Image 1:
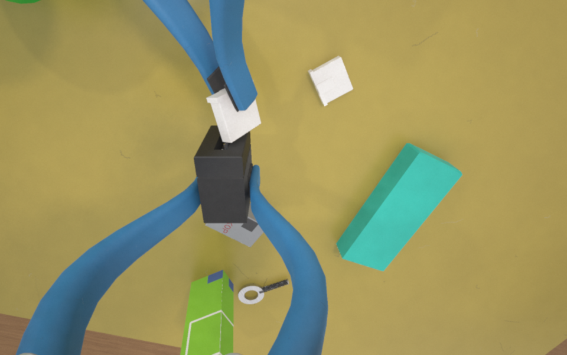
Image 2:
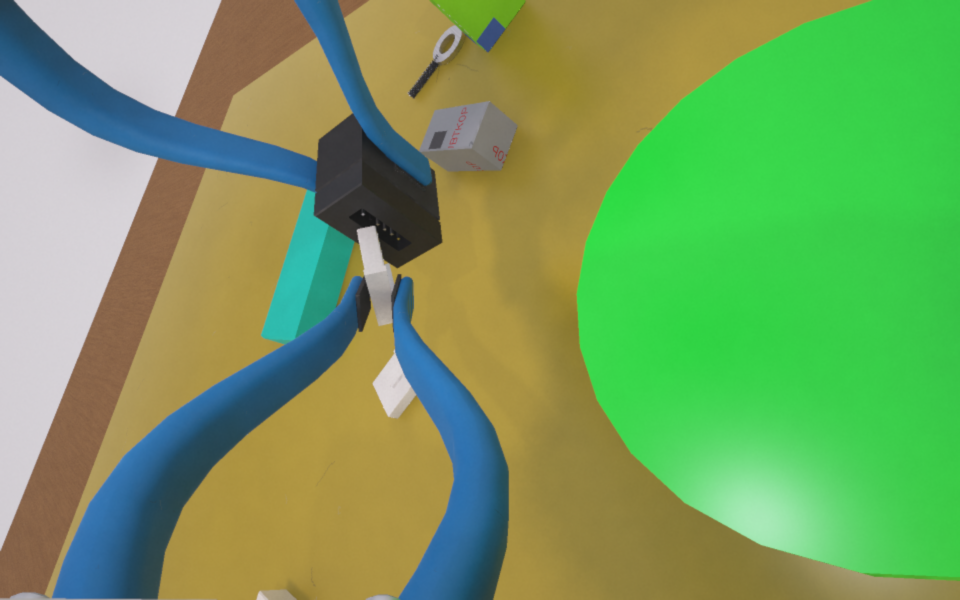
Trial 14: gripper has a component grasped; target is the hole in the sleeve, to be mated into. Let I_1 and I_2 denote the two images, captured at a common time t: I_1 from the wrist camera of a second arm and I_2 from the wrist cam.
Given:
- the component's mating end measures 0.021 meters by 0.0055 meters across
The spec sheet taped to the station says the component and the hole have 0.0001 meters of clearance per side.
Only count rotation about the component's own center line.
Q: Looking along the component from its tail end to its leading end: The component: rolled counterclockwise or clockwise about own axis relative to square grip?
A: Counterclockwise
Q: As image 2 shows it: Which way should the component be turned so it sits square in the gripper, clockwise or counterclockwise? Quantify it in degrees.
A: Clockwise, 3°
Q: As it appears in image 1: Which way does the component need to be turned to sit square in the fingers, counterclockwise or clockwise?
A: Clockwise
